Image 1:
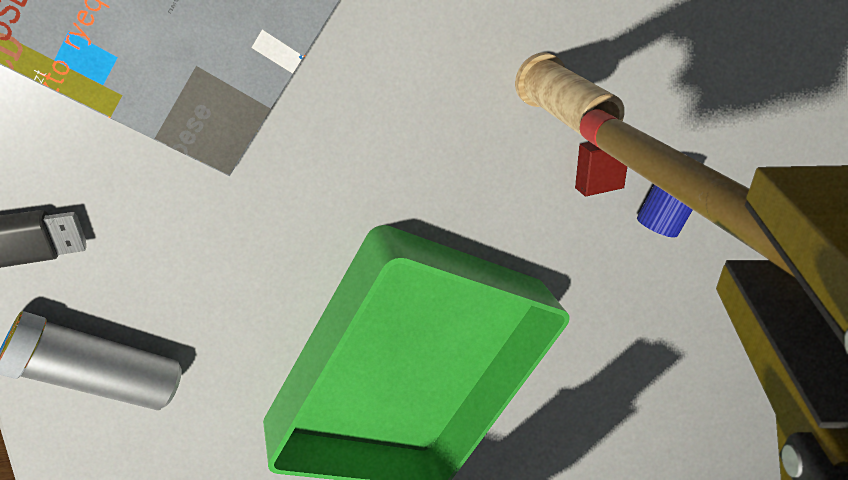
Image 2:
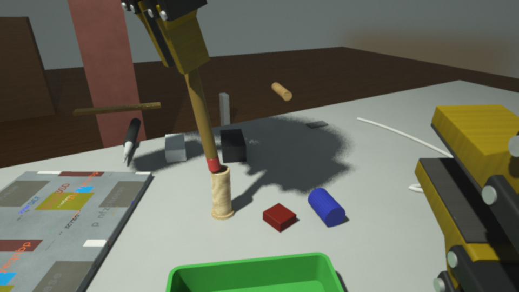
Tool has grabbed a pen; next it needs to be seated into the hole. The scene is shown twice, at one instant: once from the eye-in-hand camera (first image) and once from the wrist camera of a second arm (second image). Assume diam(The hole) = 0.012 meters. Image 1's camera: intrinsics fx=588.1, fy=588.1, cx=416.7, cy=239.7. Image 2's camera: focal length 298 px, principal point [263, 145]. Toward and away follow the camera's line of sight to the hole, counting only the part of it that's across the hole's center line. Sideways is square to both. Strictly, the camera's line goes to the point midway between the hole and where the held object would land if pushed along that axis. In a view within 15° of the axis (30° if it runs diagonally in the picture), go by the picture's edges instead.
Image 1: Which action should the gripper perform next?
Tilt the pen's tail end 9° further from the camera, pivoting on its leading end. Move the pen 3.1 mm toward the top of the picture and 3.8 mm further from the camera. Then slide it straight in.
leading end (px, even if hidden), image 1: [593, 124]
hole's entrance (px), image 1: [603, 119]
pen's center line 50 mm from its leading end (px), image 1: [683, 177]
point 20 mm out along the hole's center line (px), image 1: [640, 142]
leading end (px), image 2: [215, 169]
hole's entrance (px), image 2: [220, 169]
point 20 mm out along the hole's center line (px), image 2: [218, 147]
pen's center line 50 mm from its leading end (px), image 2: [201, 112]
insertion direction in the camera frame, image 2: [-0.01, 0.90, 0.44]
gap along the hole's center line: 1.8 mm
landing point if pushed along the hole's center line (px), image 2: [215, 171]
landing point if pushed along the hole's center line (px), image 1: [590, 122]
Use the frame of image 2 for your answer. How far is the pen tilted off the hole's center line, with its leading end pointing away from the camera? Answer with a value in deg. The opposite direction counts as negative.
-2
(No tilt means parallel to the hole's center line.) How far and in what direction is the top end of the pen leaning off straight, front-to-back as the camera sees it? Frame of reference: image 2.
2° away from the camera
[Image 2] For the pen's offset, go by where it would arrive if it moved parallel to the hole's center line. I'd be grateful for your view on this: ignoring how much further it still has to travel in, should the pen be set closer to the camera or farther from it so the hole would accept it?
farther
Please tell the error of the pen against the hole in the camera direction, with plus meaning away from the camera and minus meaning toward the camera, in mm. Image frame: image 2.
-2.8 mm
